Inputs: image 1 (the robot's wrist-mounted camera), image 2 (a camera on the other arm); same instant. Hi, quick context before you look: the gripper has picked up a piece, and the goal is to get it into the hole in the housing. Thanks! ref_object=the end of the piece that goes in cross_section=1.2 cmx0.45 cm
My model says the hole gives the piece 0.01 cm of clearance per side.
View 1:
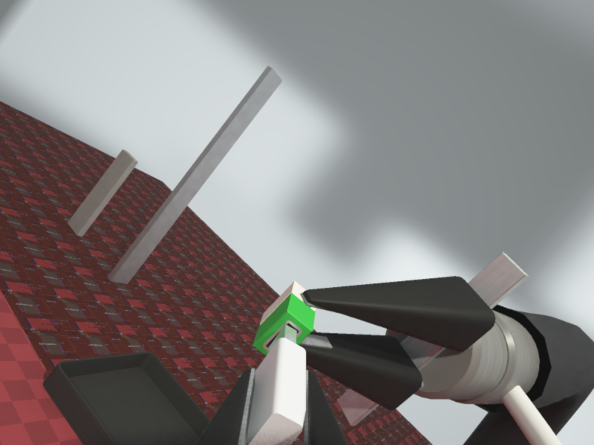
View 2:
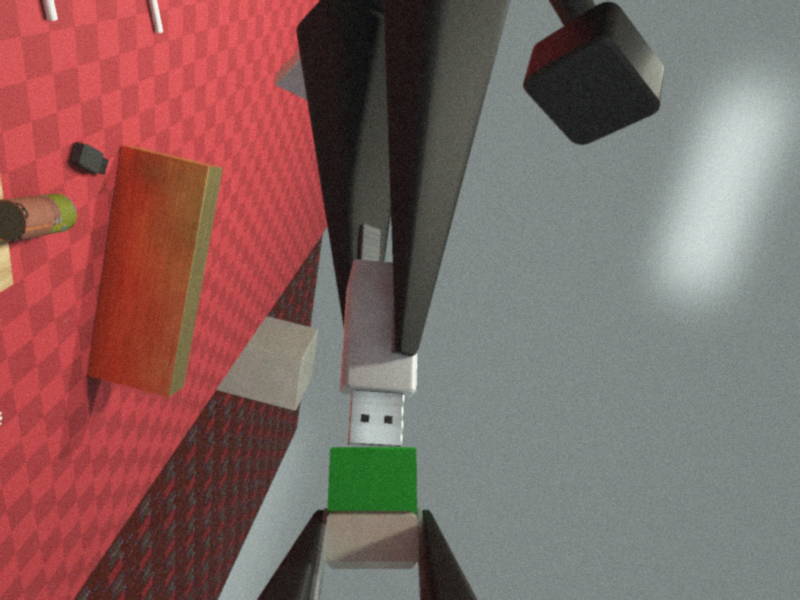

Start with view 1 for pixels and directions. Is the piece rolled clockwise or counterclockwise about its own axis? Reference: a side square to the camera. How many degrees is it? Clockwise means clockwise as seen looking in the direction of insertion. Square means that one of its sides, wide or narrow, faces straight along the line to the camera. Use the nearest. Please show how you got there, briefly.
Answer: Across its tip, its midline runs from (275, 337) to (287, 343)
Square to the camera, that would run from (274, 339) to (288, 341)
So it's rolled about 28° clockwise
Final answer: 28° clockwise
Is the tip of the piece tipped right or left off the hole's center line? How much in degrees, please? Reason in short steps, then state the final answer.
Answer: Tip at (281, 340)
30 mm back along its center line: (276, 403)
If it were straight, that would be at (266, 401)
The difference has a component of 9.4 px right
At about 3.7 px/mm, that's 9.4 / 3.7 = 2.5 mm
Its tail end leans asin(2.5 / 30) = 5° that way, so its tip points left
Final answer: 5° left
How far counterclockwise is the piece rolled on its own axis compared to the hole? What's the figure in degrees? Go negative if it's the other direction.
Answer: 8
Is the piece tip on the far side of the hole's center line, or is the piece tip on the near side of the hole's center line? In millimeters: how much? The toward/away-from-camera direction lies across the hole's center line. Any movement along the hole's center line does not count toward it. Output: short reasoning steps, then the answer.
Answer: View 1: tip at (281, 340), hole at (282, 338)
View 2: tip at (374, 446), hole at (374, 451)
Let g be the gap along the axis, d the offset away from view 1's camera, and s the offset to the right in view 1
s ≈ -0.1 mm
In view 1 it looks 0.6 mm out along the axis: 0.54 g + 0.84 d = 0.6
In view 2 it looks 1.2 mm out along the axis: 0.98 g + 0.08 d + 0.16 s = 1.2
Solving: g = 1.2 mm, d = -0.1 mm
Final answer: 0.1 mm to the near side
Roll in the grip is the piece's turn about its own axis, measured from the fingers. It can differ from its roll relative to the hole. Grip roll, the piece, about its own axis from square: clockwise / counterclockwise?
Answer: clockwise
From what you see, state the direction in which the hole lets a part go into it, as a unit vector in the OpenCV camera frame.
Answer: [0.11, -0.29, 0.95]
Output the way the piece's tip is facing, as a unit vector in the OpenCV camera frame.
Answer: [0.02, -0.31, 0.95]
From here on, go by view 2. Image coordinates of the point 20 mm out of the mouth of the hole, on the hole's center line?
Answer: (375, 365)
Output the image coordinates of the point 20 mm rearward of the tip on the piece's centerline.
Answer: (378, 359)
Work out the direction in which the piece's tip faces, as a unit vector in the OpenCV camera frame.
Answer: [-0.04, 0.94, -0.35]
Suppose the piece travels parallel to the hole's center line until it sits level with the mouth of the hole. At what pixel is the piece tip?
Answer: (374, 451)
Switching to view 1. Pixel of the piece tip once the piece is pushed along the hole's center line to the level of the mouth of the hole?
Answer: (282, 338)
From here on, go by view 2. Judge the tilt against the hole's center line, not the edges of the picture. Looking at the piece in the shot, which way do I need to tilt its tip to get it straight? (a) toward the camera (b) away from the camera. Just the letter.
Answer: a
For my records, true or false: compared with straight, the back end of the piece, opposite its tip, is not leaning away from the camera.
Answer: True
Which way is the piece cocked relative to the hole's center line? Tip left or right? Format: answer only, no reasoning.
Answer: left
